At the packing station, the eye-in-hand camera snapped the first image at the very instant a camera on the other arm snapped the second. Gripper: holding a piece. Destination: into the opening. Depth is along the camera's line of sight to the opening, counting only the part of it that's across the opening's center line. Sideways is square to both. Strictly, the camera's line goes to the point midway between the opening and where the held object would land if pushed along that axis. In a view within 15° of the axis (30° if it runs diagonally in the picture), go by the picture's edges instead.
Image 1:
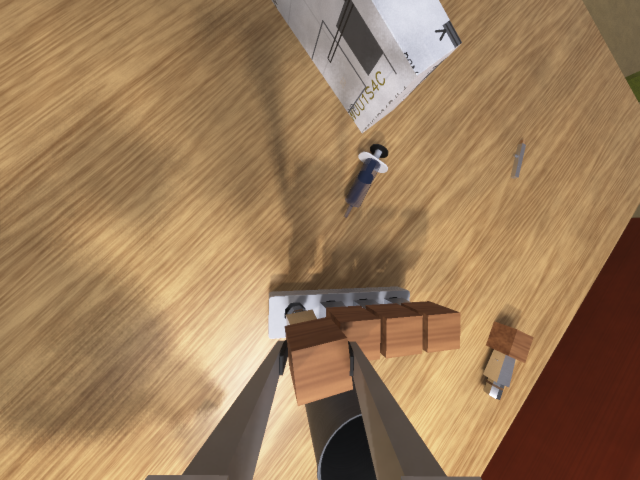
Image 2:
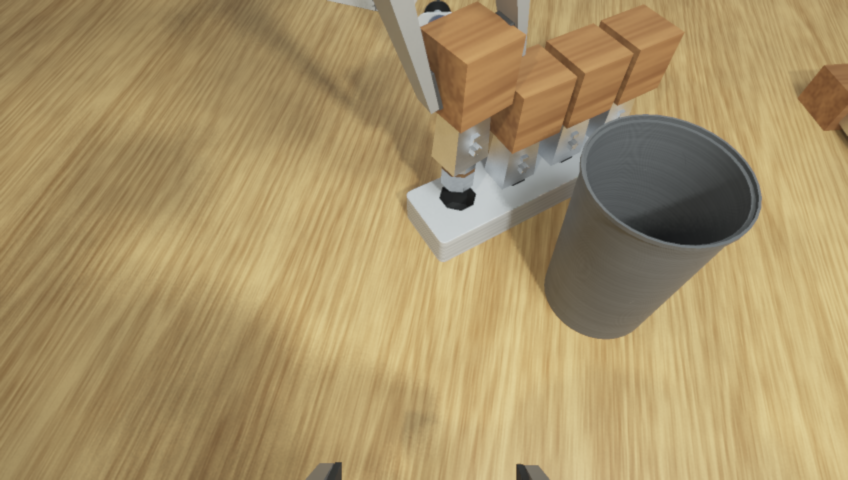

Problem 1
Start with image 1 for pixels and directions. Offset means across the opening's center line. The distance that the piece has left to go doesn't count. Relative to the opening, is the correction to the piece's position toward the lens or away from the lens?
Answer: Away from the lens

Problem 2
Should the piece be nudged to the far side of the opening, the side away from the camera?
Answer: Yes
